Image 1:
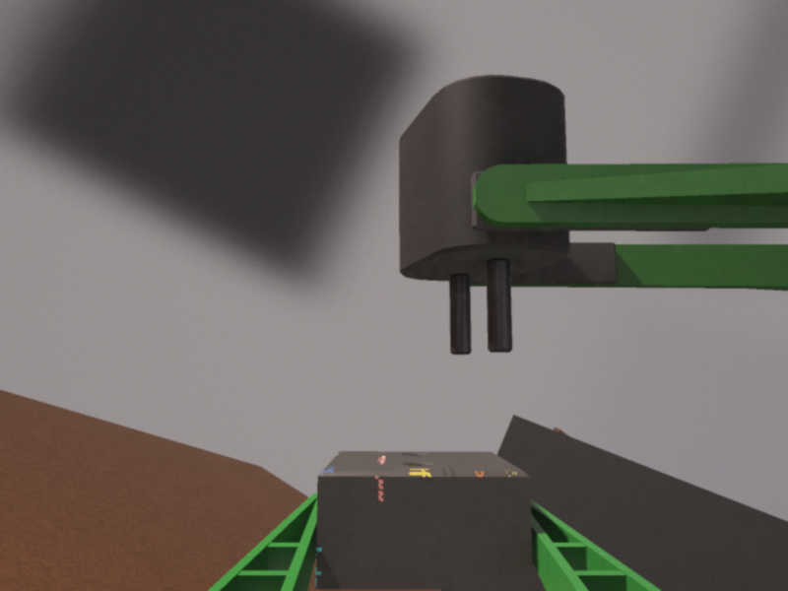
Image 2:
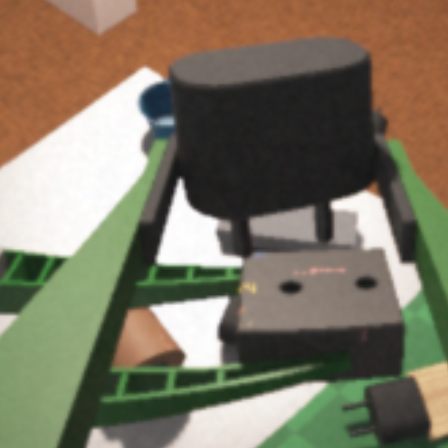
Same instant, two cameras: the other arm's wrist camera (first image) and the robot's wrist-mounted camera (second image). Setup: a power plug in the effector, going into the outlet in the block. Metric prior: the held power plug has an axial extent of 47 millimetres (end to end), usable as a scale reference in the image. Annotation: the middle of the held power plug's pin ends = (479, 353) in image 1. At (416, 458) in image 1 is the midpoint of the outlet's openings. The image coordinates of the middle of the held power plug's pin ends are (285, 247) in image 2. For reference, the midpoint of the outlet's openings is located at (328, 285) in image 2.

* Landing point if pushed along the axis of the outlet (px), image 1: (481, 464)

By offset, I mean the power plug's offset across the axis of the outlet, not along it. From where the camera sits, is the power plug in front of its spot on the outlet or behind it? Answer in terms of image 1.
in front

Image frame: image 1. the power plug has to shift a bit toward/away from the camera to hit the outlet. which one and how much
away, 9.4 mm
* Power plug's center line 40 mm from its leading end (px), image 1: (475, 151)

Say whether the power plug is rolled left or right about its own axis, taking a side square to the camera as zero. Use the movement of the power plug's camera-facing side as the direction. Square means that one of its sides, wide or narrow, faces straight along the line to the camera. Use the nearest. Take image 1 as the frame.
Right
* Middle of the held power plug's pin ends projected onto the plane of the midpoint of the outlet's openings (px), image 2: (288, 314)
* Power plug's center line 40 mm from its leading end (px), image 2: (271, 88)
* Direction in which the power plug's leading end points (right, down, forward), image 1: [0.00, 0.99, -0.12]

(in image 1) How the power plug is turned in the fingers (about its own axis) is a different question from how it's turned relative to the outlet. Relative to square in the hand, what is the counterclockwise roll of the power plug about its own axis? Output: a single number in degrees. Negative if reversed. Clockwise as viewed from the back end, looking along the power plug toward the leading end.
15

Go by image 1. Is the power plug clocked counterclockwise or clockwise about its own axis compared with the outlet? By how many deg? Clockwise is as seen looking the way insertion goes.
Counterclockwise, 15°

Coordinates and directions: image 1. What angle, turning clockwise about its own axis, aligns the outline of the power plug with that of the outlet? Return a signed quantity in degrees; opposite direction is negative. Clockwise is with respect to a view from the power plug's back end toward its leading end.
15

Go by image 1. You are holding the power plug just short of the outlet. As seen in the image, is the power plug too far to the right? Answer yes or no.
Yes

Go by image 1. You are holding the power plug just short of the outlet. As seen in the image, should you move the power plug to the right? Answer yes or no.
No
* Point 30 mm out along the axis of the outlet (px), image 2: (327, 187)

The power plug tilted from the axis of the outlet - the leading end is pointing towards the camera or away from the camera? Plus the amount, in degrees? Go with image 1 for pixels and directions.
Away, 2°

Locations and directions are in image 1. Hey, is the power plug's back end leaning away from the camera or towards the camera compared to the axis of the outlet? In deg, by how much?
Towards, 2°
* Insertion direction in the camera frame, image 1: [0.00, 0.99, -0.15]
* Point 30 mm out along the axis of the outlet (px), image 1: (415, 311)
